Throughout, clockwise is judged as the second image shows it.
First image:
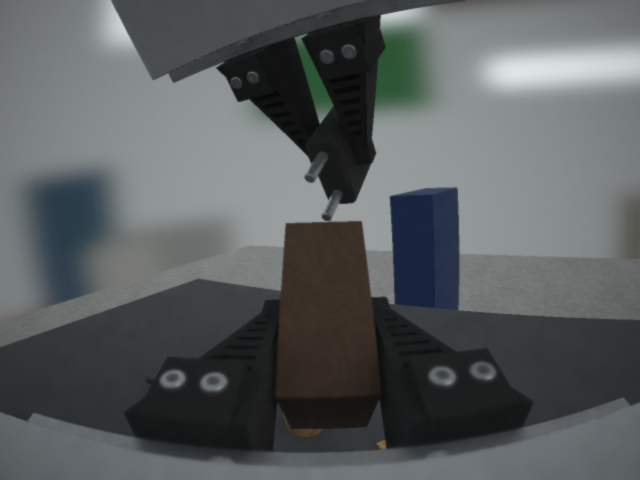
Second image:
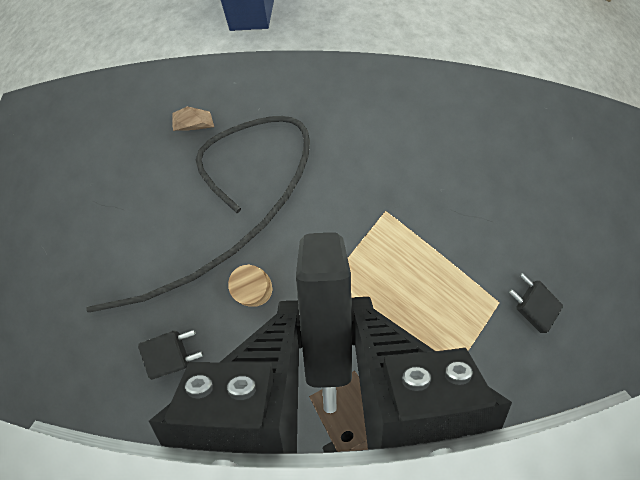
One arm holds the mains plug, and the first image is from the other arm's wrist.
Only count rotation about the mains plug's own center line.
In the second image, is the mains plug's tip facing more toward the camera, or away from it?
away
